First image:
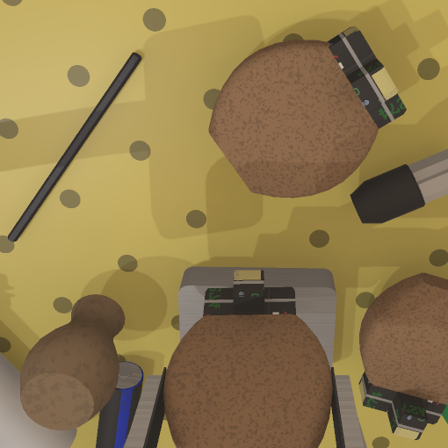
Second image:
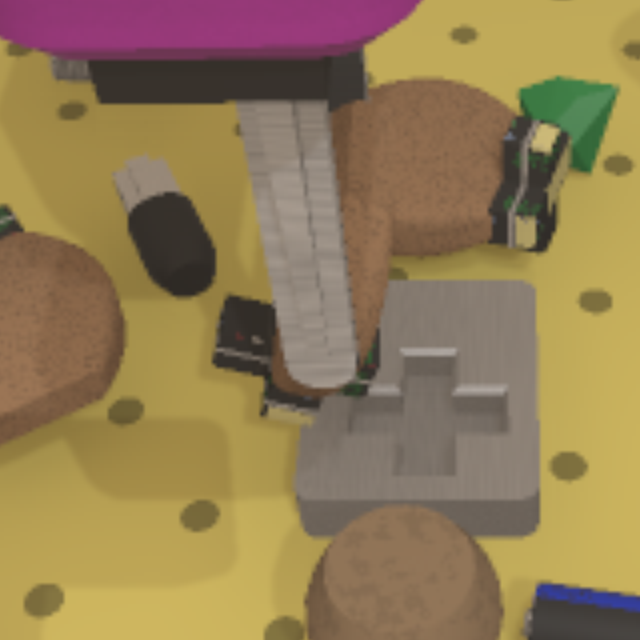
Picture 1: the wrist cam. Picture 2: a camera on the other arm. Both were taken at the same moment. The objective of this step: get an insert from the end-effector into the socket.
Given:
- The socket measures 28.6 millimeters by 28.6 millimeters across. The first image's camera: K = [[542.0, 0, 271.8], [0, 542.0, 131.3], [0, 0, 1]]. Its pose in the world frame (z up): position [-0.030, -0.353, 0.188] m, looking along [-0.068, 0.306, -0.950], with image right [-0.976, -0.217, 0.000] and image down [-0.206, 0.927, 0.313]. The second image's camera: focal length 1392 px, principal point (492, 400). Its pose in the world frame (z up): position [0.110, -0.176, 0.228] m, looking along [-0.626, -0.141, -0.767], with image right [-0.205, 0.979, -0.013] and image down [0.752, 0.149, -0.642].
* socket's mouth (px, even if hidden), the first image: (238, 342)
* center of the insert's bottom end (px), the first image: (250, 295)
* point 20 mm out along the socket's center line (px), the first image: (234, 385)
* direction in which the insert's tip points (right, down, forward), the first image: [-0.01, -0.64, 0.77]
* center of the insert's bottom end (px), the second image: (289, 364)
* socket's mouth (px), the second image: (425, 410)
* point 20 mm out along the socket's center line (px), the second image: (420, 336)
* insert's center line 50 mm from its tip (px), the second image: (368, 163)
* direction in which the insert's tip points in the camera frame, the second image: [-0.35, 0.61, 0.71]
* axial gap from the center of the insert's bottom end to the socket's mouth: 7.7 mm
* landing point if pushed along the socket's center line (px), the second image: (294, 392)
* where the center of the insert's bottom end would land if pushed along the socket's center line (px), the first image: (251, 281)
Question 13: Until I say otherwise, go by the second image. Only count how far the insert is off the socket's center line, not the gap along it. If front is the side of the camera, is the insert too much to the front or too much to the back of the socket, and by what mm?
Too much to the back, 8.5 mm.
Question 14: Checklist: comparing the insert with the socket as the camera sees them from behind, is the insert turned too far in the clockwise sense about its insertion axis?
No
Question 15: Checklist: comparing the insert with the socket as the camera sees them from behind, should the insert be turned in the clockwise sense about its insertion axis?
Yes
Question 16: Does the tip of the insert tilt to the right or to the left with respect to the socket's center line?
left
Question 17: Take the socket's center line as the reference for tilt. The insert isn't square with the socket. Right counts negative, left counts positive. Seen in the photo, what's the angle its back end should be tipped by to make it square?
21°
